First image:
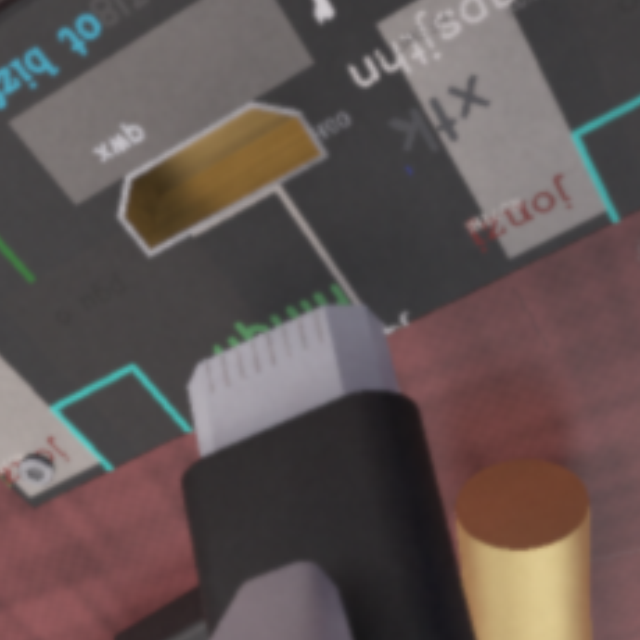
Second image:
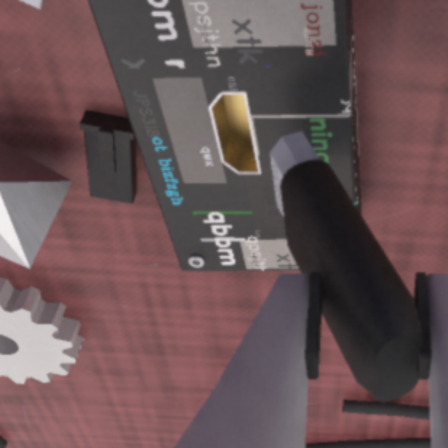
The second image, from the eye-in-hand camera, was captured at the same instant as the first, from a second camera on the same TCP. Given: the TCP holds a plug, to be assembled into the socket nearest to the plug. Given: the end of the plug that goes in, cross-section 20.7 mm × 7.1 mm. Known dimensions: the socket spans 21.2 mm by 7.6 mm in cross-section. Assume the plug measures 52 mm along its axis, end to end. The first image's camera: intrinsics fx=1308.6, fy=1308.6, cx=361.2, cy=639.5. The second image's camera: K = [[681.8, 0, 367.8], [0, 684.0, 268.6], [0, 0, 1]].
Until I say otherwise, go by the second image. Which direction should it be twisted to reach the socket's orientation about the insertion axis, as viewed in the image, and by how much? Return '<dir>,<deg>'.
counterclockwise,1.5
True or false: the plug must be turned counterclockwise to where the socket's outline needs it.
True
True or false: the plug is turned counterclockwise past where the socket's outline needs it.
False
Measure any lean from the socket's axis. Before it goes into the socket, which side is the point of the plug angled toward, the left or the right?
It's angled toward the left.
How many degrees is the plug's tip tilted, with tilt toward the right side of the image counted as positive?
-24.7°
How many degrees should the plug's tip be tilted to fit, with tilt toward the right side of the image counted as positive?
24.7°
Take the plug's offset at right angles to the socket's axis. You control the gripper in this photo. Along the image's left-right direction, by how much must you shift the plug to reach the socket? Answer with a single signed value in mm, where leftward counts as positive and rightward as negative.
+12.9 mm
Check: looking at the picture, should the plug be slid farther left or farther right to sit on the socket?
Farther left
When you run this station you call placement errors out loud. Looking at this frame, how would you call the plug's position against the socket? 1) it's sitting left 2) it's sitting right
2
